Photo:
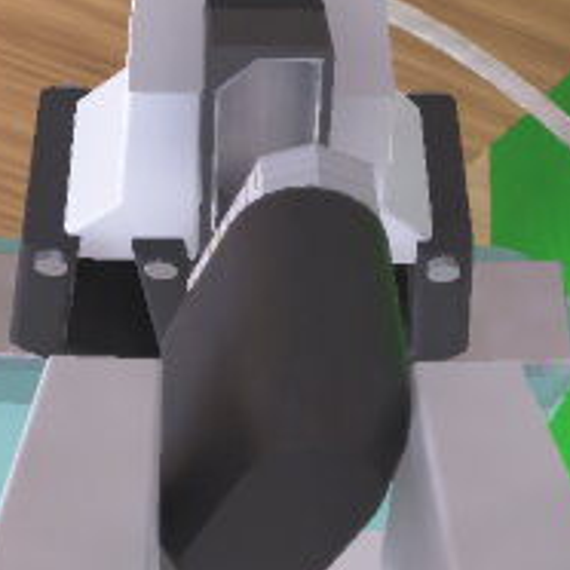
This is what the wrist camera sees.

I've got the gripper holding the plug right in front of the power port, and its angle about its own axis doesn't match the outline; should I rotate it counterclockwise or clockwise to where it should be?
Rotate it 22.9° counterclockwise.

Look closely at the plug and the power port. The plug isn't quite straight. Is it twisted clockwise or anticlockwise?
clockwise

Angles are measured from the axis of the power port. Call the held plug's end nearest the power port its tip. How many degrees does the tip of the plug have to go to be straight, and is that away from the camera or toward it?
6.8°, away from the camera

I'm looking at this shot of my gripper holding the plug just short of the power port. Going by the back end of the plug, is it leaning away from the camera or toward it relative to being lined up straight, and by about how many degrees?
Away from the camera, 6.8°
